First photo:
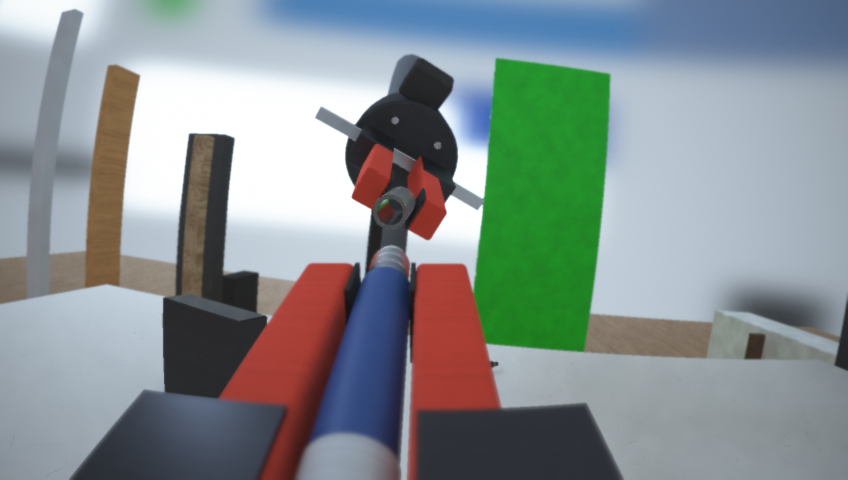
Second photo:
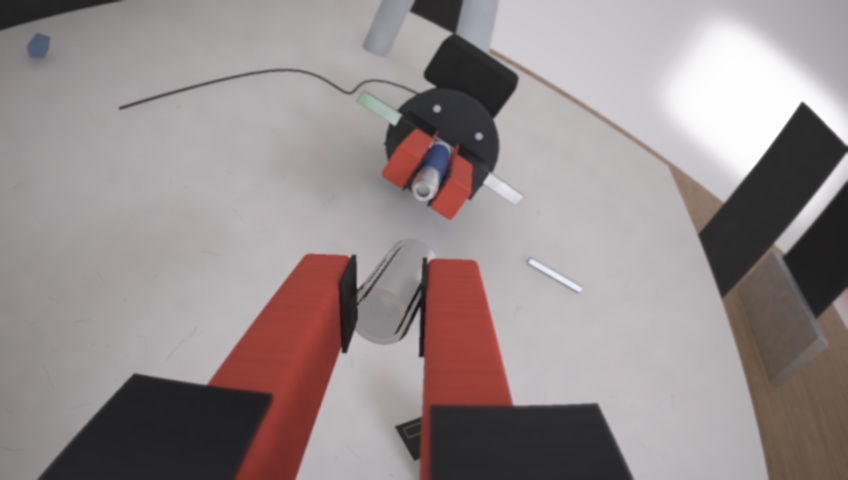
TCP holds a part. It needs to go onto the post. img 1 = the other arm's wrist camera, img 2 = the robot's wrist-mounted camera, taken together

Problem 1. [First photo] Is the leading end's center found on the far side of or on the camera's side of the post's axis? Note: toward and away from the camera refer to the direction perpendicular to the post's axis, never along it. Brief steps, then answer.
The first photo: leading end at (389, 212), post at (391, 259)
The second photo: leading end at (411, 263), post at (423, 191)
Let g be the gap along the axis, d the offset away from the first photo's camera, and s the offset to the right in the first photo
s ≈ -4.8 mm
In the first photo it looks 20.2 mm out along the axis: 0.33 g - 0.94 d - 0.05 s = 20.2
In the second photo it looks 20.7 mm out along the axis: 0.28 g + 0.96 d + 0.08 s = 20.7
Solving: g = 67.2 mm, d = 2.4 mm
Answer: far side
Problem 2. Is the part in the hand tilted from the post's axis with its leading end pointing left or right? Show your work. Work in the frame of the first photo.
Leading end at (389, 212)
30 mm back along its center line: (399, 202)
If it were straight, that would be at (394, 198)
The difference has a component of 6.4 px right
At about 2.0 px/mm, that's 6.4 / 2.0 = 3.2 mm
Its back end leans asin(3.2 / 30) = 6° that way, so its leading end points left
Answer: left
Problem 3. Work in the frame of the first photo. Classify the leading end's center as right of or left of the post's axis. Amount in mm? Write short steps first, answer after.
Leading end at (389, 212), post at (391, 259)
Gap along the axis ≈ 67.6 mm
Pushed straight on, it lands at (374, 262)
Its miss has a component of 16.2 px left
Scale that way ≈ 3.35 px/mm
Offset = 16.2 / 3.35 = 4.8 mm
Answer: left, 4.8 mm
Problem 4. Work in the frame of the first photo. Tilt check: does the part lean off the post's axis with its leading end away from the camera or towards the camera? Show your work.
Leading end at (389, 212)
30 mm back along its center line: (399, 202)
If it were straight, that would be at (394, 198)
The difference has a component of 2.2 px away from the camera
At about 1.96 px/mm, that's 2.2 / 1.96 = 1.1 mm
Its back end leans asin(1.1 / 30) = 2° that way, so its leading end points towards the camera
Answer: towards
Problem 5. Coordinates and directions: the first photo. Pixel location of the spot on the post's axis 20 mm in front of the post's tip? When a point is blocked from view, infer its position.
(395, 240)
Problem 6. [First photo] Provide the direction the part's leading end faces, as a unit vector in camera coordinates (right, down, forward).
[-0.09, 0.22, -0.97]
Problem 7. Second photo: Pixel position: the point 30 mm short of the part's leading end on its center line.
(380, 312)
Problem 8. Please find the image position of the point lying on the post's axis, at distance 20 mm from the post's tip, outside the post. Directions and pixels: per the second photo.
(417, 204)
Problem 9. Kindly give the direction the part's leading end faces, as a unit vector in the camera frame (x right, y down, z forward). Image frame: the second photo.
[0.22, -0.35, 0.91]
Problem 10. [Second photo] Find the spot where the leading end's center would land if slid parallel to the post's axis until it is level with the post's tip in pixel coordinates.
(432, 199)
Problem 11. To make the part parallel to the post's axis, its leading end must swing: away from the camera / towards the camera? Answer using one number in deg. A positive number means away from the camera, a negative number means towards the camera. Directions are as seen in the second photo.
+2
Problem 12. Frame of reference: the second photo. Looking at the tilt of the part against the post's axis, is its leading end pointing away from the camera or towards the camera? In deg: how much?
towards, 2°
